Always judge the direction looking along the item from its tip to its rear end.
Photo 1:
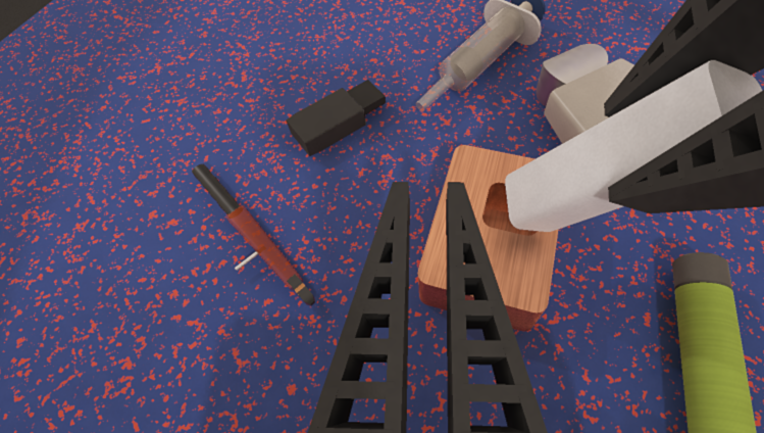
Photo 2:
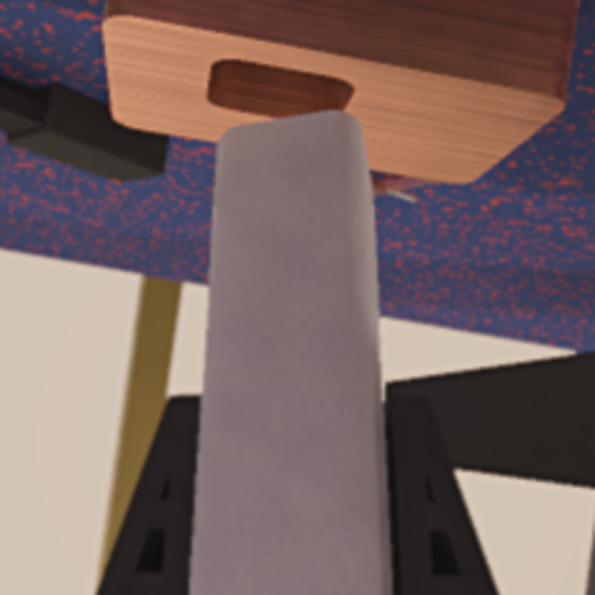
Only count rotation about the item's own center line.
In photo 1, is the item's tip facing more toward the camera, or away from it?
Away

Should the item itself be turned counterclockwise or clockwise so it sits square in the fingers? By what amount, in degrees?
11° counterclockwise

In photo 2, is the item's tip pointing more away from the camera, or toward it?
Away

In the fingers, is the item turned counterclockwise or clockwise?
Clockwise
